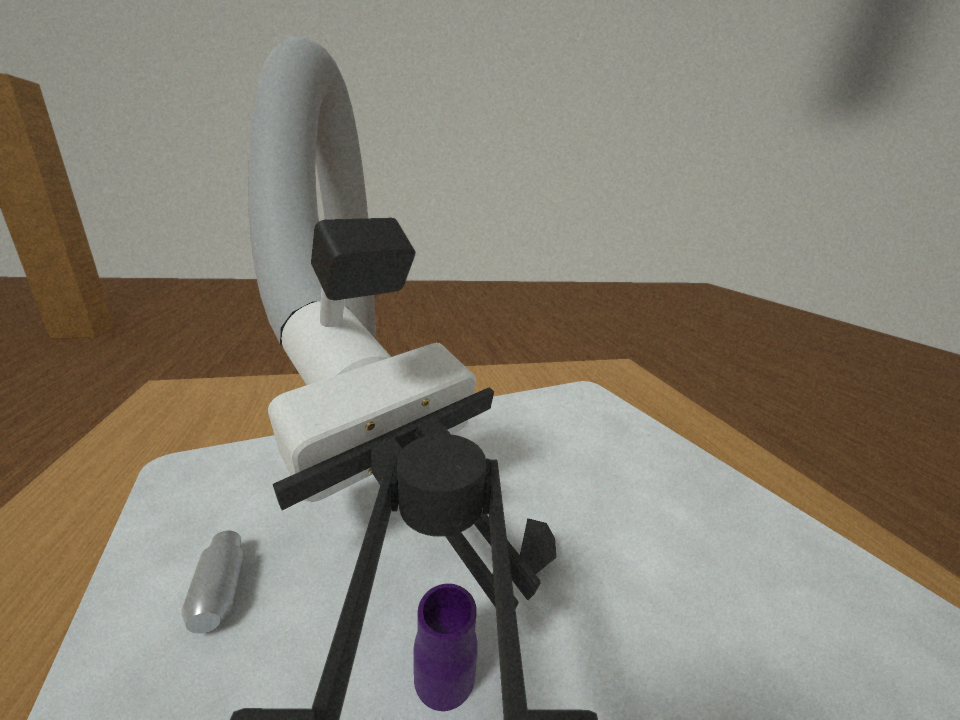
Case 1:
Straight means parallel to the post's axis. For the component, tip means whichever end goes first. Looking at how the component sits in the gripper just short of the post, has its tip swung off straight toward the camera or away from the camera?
Its tip has swung 2° away from the camera.
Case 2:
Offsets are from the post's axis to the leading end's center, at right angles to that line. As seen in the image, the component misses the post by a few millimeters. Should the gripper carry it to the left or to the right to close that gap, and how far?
To the right, 3.5 mm
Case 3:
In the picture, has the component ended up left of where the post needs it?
Yes
